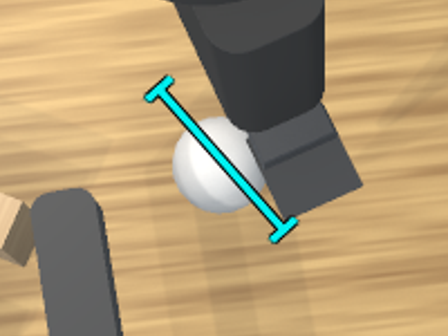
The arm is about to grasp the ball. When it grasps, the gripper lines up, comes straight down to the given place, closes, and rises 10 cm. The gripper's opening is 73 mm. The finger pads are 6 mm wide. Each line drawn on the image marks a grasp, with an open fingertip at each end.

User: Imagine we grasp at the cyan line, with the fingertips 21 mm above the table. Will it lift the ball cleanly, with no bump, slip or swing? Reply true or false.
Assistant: true
